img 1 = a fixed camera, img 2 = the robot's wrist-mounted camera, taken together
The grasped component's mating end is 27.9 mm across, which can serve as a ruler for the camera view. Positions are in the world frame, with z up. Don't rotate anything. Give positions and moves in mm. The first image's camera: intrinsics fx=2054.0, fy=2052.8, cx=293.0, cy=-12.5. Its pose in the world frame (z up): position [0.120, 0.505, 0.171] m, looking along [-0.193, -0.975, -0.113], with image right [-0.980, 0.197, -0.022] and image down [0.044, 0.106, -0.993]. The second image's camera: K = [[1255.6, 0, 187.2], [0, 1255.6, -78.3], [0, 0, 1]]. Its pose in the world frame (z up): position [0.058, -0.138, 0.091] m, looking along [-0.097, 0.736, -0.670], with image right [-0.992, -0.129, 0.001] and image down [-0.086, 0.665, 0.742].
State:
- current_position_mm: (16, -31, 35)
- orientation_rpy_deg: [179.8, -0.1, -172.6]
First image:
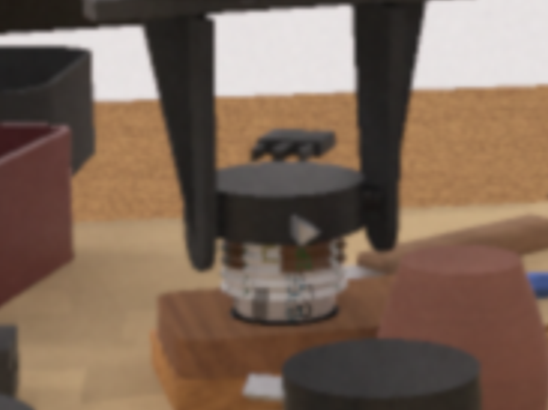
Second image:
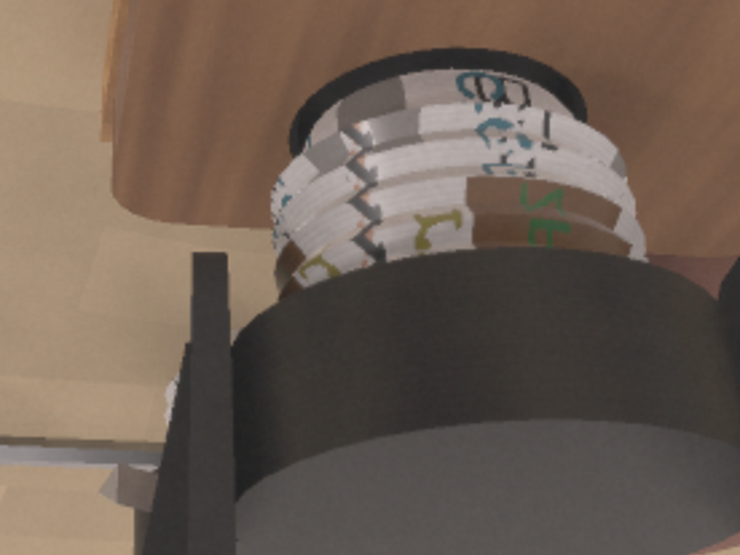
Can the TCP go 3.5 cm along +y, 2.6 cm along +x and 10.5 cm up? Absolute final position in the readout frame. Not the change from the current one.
(42, 4, 140)

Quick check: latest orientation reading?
[179.8, -0.1, -172.6]
